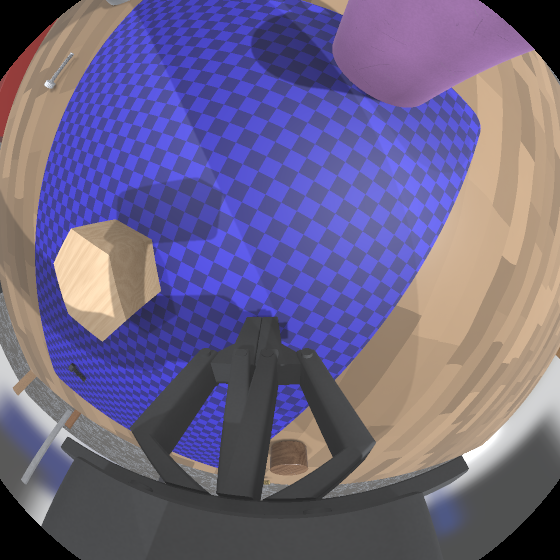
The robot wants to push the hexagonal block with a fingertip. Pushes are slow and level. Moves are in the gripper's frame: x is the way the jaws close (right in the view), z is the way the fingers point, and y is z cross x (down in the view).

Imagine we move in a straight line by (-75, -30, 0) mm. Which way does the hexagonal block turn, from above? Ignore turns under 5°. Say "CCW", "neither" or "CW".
neither

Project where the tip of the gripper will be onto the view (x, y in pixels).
(134, 278)

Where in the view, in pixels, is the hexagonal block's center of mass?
(105, 277)

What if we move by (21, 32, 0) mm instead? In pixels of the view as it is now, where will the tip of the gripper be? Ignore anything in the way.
(301, 368)

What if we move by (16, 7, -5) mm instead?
(293, 341)

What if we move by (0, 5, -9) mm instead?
(262, 343)

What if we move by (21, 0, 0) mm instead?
(301, 325)
